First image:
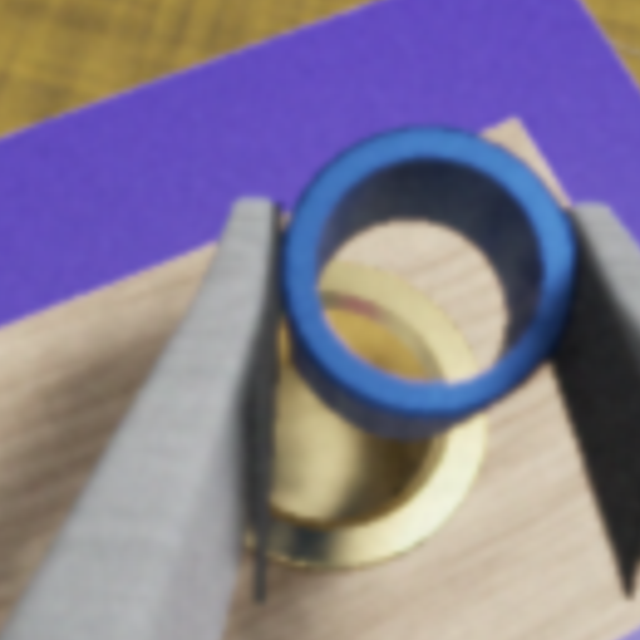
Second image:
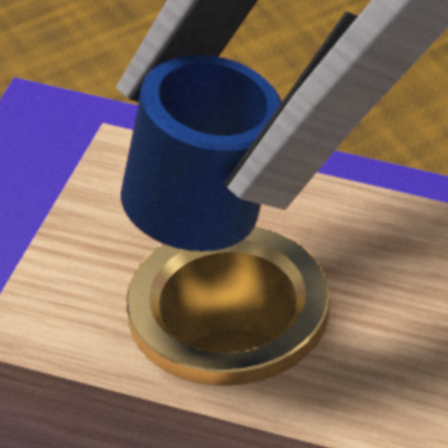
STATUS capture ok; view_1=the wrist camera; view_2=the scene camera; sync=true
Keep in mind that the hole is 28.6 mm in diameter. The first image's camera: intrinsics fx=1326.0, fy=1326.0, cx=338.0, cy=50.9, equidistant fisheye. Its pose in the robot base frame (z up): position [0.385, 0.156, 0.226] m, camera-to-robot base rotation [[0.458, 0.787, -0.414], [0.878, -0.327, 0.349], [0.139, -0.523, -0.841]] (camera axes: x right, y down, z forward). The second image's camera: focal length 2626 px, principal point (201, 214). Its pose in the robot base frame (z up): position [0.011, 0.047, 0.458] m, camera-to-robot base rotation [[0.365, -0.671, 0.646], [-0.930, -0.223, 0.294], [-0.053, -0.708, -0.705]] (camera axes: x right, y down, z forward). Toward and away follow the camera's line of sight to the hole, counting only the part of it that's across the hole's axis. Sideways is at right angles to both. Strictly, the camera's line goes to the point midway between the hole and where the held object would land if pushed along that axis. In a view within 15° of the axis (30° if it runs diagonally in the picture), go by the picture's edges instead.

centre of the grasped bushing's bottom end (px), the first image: (409, 315)
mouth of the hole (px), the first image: (329, 407)
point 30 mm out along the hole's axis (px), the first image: (366, 329)
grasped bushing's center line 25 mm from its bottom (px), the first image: (428, 272)
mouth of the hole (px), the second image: (227, 295)
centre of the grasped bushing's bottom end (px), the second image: (189, 202)
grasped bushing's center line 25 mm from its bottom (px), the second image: (211, 108)
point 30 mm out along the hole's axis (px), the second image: (220, 191)
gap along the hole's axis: 25.4 mm
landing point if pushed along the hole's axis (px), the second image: (196, 289)
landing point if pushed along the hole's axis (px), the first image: (372, 383)
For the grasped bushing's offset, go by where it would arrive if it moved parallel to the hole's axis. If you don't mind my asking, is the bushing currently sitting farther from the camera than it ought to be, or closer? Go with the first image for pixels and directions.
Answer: farther
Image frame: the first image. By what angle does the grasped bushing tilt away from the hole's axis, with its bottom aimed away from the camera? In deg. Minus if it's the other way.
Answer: 13
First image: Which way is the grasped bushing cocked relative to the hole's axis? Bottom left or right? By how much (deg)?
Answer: right, 1 degree
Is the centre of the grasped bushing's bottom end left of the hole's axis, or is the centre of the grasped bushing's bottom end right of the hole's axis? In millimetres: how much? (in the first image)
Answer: right, 3.5 mm
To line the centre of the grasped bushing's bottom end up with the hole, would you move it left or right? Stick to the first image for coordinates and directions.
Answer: left
